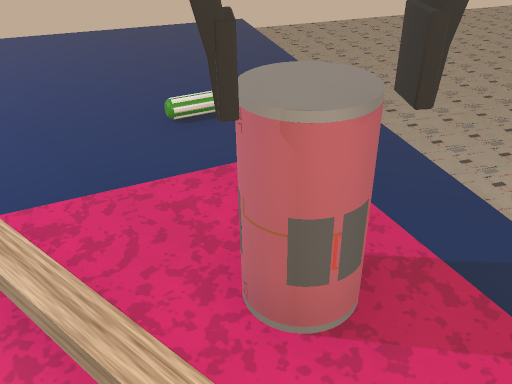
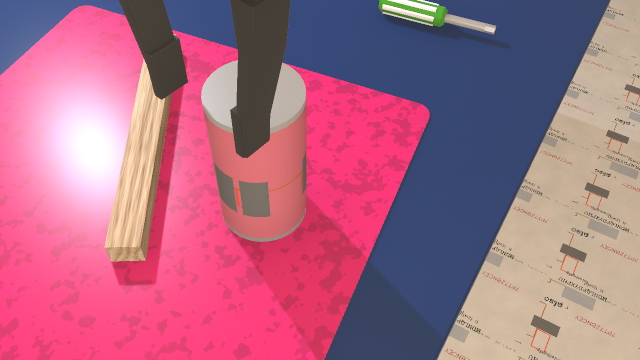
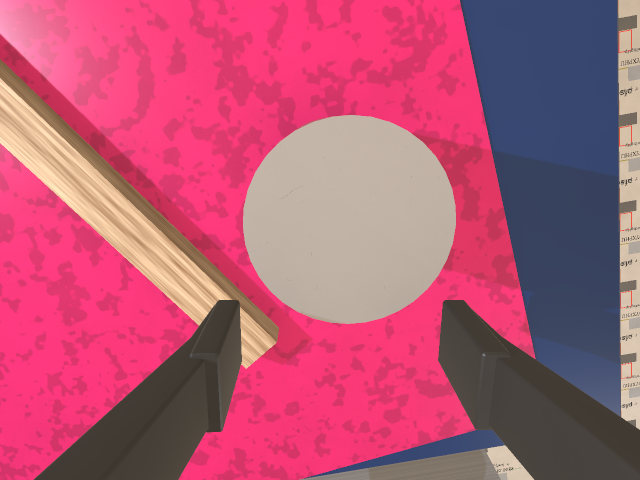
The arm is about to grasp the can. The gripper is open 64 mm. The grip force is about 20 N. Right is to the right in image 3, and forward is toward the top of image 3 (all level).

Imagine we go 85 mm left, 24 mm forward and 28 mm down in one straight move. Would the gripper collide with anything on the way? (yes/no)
yes
